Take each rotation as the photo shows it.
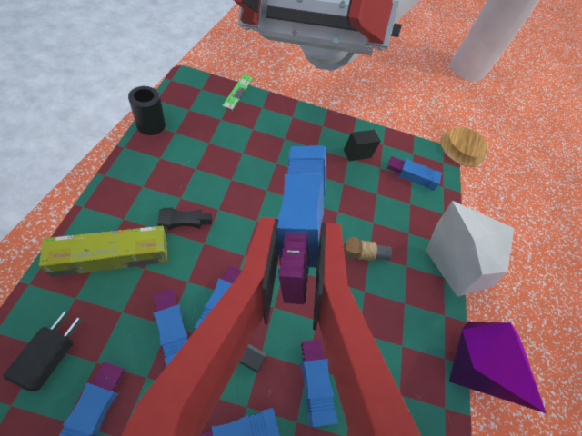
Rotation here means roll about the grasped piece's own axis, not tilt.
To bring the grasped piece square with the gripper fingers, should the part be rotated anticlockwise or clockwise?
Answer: clockwise

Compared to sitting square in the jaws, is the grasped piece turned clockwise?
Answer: no
